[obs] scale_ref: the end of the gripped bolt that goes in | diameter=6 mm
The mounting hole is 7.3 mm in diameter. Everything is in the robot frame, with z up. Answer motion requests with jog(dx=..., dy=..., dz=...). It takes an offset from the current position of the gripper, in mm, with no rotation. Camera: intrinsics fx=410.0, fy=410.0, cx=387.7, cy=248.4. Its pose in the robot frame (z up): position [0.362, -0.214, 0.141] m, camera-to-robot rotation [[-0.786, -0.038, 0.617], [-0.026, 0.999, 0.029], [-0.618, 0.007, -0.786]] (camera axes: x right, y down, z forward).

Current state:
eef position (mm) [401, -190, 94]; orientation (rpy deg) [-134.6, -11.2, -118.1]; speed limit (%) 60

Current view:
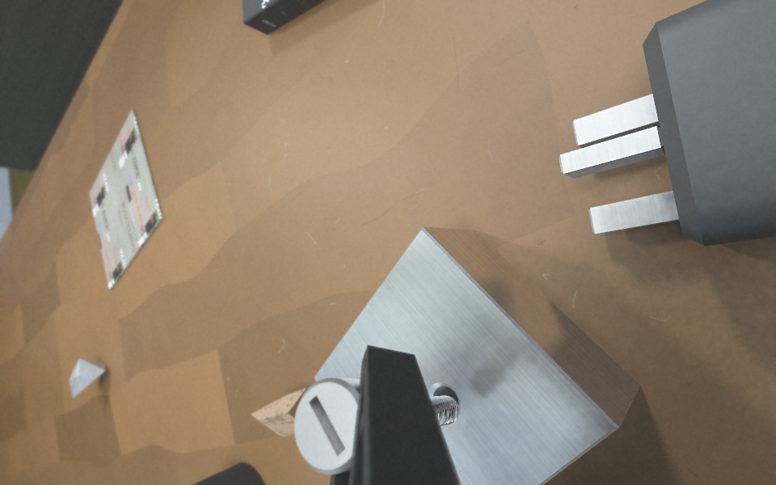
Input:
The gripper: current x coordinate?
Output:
401
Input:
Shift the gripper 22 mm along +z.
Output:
jog(dx=0, dy=0, dz=22)
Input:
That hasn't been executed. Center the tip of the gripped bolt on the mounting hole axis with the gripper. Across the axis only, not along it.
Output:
jog(dx=6, dy=2, dz=0)
